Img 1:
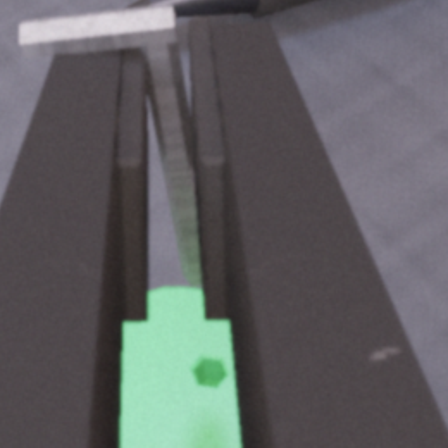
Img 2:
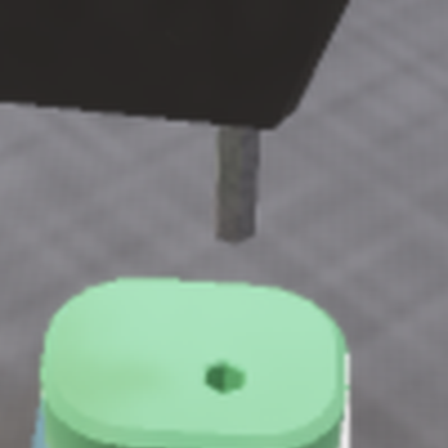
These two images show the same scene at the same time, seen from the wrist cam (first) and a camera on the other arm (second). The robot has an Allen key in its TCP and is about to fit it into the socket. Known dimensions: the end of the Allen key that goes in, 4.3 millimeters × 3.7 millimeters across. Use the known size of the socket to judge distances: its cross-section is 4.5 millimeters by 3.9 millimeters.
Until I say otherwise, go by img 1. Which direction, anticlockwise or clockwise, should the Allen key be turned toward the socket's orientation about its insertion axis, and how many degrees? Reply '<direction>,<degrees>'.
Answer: clockwise,11.3

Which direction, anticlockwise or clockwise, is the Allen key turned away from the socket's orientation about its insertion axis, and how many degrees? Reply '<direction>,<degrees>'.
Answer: anticlockwise,11.3

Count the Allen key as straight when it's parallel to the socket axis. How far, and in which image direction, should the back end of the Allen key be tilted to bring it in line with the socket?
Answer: 3.2° to the right

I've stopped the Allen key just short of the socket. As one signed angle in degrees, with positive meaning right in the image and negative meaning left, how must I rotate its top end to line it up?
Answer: 3.2°

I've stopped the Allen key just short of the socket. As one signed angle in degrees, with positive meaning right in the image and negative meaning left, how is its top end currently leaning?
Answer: -3.2°
